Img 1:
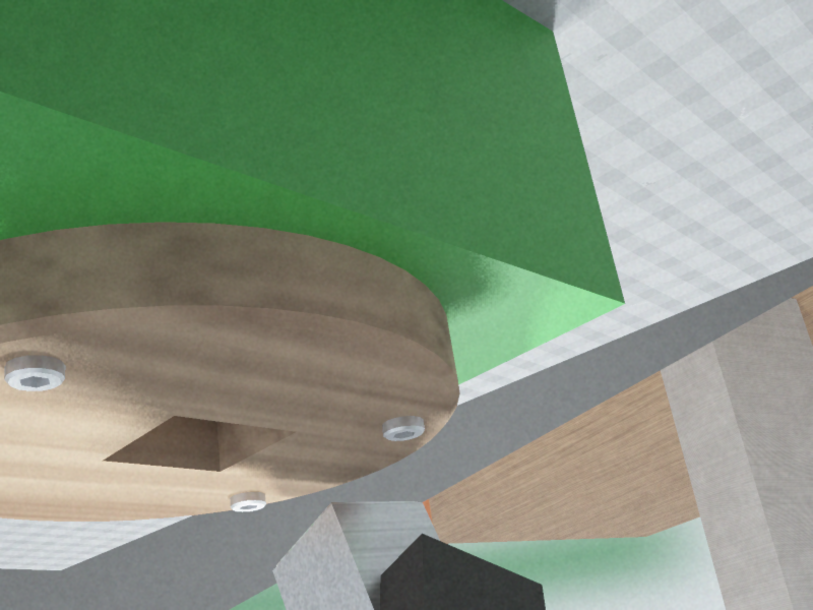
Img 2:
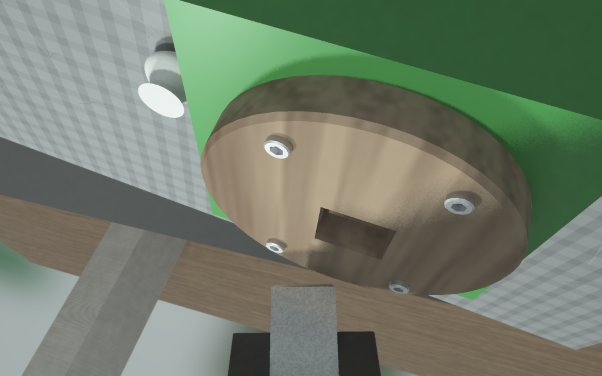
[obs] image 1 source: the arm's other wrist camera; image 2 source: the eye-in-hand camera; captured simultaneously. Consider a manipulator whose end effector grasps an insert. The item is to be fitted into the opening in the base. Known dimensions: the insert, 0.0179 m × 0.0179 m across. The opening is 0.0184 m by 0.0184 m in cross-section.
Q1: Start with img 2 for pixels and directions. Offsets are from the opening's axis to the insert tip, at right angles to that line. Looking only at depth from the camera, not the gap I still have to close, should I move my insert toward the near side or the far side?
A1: Toward the near side.
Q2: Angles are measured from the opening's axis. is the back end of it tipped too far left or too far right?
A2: right
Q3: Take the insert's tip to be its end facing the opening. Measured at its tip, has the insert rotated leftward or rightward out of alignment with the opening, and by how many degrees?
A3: Leftward, 19°
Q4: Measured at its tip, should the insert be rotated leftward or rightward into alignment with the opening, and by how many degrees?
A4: Rightward, 19°
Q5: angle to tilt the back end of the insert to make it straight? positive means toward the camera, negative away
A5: +2°
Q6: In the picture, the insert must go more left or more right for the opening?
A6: More right
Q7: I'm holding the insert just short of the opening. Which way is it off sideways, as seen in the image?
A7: Left.
